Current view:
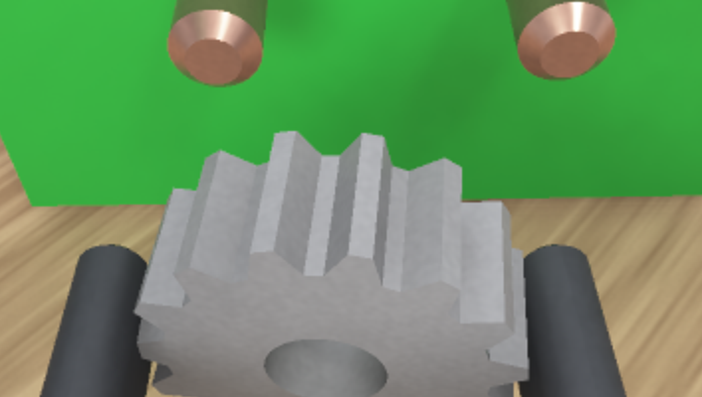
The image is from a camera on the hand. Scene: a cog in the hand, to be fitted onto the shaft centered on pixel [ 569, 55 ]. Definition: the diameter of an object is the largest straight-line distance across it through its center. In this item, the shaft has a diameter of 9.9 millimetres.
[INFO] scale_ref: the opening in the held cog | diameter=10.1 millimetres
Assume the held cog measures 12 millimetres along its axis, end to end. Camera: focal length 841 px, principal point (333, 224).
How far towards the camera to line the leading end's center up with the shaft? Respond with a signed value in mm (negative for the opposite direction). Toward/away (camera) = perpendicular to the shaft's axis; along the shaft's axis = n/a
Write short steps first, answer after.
Leading end at (339, 259), shaft at (569, 55)
Gap along the axis ≈ 21.8 mm
Pushed straight on, it lands at (339, 99)
Its miss has a component of 7.5 px farther from the camera
Scale that way ≈ 7.46 px/mm
Offset = 7.5 / 7.46 = 1.0 mm
Answer: 1.0
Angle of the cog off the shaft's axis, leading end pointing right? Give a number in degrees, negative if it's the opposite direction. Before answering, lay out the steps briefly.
Leading end at (339, 259)
10 mm back along its center line: (327, 355)
If it were straight, that would be at (339, 354)
The difference has a component of 12.2 px left
At about 11.94 px/mm, that's 12.2 / 11.94 = 1.0 mm
Its rear end leans asin(1.0 / 10) = 6° that way, so its leading end points right
Answer: 6
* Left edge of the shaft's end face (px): (540, 59)
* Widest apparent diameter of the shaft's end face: 61 px
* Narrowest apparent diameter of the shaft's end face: 44 px
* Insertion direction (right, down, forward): [0.00, -0.76, 0.66]
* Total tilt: 6°
